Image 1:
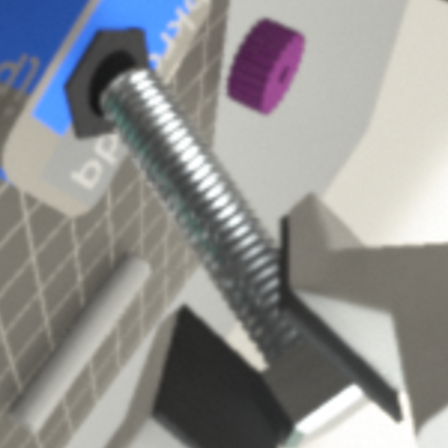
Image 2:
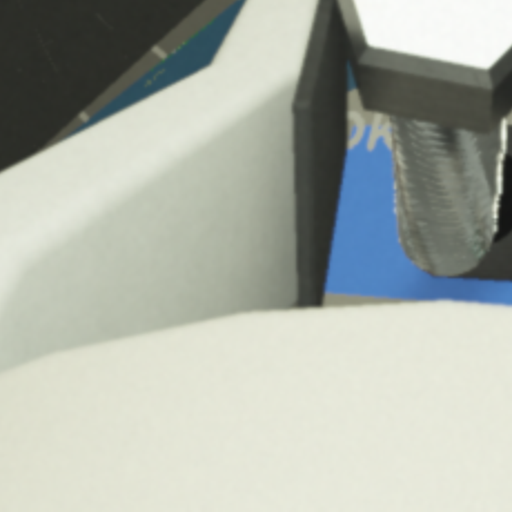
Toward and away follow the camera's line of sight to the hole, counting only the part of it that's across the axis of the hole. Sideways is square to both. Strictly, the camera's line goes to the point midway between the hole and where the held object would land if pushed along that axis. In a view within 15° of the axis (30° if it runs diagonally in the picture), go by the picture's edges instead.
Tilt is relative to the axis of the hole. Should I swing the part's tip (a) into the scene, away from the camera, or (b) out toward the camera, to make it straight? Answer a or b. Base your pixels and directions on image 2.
b
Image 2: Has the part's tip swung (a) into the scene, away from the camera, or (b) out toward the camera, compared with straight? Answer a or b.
a
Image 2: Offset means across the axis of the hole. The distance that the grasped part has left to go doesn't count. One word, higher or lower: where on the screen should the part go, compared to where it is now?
higher
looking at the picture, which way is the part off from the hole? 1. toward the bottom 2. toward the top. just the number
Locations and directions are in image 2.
1
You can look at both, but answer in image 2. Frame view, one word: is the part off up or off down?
down
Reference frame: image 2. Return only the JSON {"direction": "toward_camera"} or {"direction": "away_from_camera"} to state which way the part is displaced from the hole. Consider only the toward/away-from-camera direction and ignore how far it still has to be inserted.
{"direction": "toward_camera"}
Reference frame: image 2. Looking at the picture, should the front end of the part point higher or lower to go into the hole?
higher
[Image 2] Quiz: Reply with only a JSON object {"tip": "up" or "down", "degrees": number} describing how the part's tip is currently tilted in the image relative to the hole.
{"tip": "down", "degrees": 16}
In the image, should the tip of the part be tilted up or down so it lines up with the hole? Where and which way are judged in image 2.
up
